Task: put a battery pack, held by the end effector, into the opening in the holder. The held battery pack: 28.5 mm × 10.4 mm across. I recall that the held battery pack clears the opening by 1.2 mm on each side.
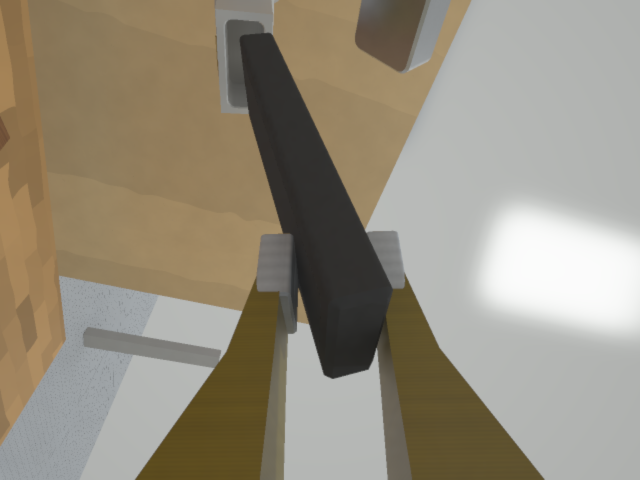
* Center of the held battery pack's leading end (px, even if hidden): (259, 77)
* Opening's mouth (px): (244, 67)
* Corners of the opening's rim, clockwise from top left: (224, 19), (264, 22), (262, 108), (228, 106)
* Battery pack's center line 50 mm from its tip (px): (293, 170)
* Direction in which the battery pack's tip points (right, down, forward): [-0.27, -0.73, 0.63]
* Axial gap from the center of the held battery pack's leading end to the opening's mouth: 12 mm
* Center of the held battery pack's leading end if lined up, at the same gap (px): (245, 83)

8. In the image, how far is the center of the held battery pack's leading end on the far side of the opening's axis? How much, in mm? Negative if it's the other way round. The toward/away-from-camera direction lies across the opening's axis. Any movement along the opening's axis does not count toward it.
-2

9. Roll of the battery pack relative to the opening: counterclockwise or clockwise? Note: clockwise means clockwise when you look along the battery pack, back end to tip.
Counterclockwise

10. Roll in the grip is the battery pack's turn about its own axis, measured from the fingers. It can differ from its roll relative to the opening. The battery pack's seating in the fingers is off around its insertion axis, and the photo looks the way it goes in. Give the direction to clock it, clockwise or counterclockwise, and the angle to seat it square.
counterclockwise, 3°

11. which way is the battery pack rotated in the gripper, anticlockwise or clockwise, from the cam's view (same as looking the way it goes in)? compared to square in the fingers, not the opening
clockwise
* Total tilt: 8°
